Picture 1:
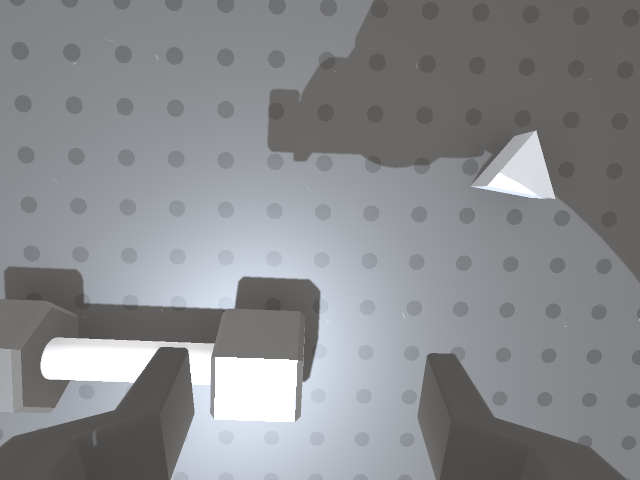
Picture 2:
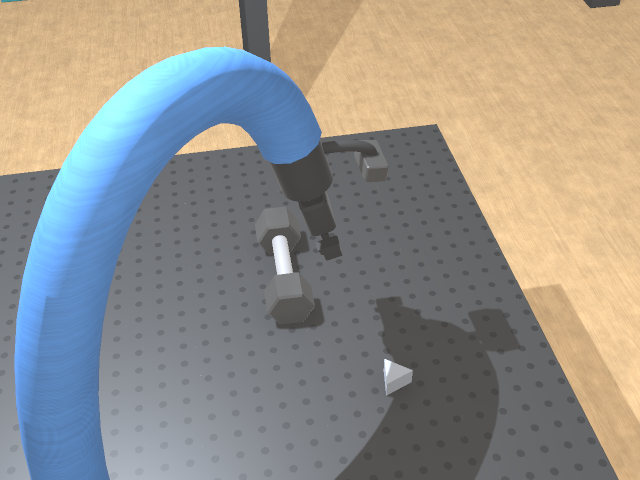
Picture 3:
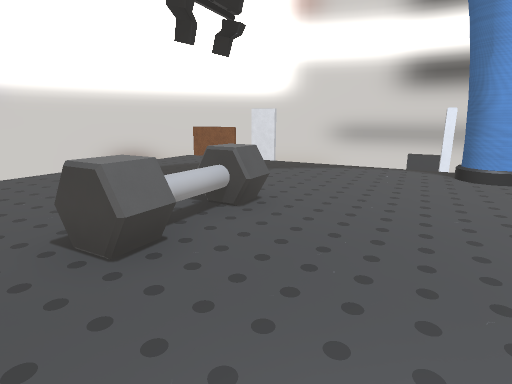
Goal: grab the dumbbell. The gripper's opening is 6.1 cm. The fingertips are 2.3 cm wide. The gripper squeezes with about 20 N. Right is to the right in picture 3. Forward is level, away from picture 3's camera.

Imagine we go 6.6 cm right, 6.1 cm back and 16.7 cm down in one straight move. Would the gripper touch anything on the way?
Yes.
